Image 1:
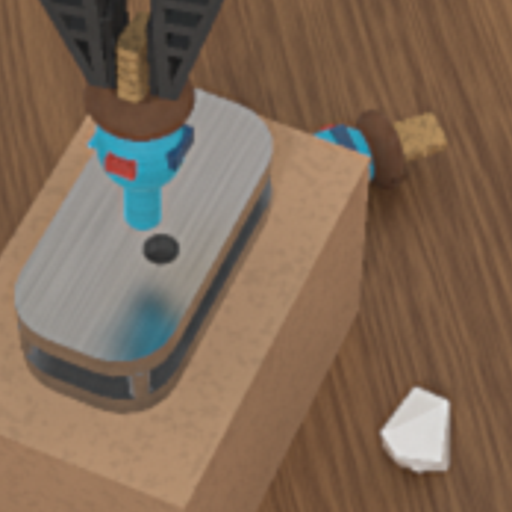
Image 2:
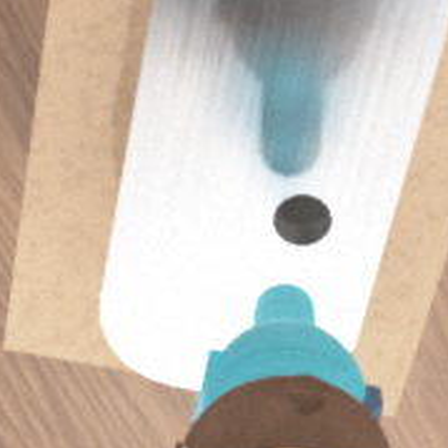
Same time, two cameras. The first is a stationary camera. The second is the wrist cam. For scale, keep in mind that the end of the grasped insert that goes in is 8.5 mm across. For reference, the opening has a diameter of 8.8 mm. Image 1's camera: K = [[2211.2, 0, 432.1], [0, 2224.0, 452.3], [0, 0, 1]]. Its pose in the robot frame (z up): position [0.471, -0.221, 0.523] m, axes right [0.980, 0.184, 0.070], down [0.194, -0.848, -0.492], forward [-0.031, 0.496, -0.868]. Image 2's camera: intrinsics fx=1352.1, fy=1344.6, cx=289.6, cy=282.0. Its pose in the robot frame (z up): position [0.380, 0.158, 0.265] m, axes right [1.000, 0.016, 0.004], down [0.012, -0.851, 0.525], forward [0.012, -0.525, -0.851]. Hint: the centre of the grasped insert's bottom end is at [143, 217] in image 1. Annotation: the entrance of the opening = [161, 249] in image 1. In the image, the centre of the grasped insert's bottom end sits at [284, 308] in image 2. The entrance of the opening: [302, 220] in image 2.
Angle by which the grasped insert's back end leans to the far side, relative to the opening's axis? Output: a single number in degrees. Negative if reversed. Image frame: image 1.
+5

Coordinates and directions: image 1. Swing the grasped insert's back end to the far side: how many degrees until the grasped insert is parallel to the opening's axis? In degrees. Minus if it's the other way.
-5

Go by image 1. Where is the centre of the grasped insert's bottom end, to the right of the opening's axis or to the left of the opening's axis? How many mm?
Left, 3.6 mm

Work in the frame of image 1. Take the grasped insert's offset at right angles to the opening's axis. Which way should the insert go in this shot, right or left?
It should go right.

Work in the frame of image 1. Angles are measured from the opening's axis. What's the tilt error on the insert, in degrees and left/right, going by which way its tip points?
2° left

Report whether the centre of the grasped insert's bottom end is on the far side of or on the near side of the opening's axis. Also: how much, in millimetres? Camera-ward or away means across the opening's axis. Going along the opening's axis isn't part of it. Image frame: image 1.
Near side, 3.1 mm

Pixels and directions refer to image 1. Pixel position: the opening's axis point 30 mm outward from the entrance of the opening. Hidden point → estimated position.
[156, 171]

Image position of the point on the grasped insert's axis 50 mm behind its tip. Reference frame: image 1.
[138, 58]

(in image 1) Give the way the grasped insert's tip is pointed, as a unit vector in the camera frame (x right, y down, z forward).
[-0.09, 0.57, 0.82]

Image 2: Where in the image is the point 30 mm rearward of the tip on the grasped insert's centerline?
[285, 428]

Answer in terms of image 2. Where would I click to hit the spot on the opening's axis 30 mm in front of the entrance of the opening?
[305, 336]

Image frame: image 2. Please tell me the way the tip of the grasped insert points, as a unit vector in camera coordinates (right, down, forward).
[-0.01, -0.44, 0.90]

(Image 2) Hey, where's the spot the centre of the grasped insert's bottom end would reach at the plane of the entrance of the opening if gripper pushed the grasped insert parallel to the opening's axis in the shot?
[284, 244]

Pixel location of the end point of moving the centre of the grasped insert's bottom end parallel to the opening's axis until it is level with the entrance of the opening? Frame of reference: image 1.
[146, 261]
